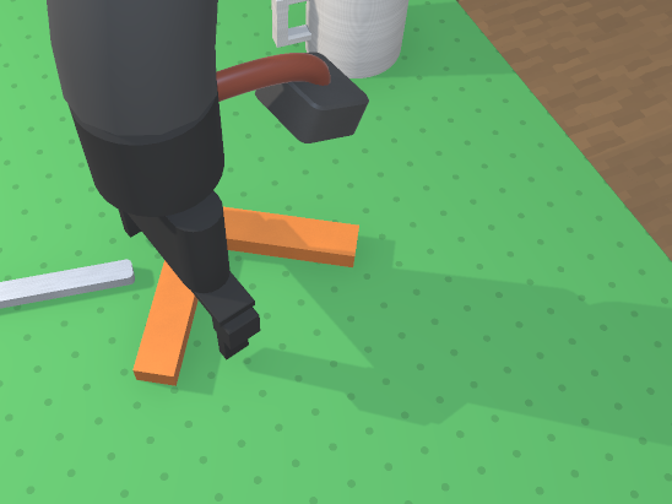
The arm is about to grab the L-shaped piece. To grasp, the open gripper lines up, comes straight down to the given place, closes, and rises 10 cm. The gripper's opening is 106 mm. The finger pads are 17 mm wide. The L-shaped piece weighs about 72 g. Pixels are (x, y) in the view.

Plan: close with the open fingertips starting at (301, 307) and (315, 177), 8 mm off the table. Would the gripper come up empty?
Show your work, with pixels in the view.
Way in: clear.
The fingers overlap it by 6 mm from their tips.
Width at the pads: 25 mm
Once gripped, the pads press on it head-on.
Weight: about 72 g
Center of mass: (225, 265), 59 mm horizontally from the middle of where it's gripped
The pads can hold that.
Answer: No.
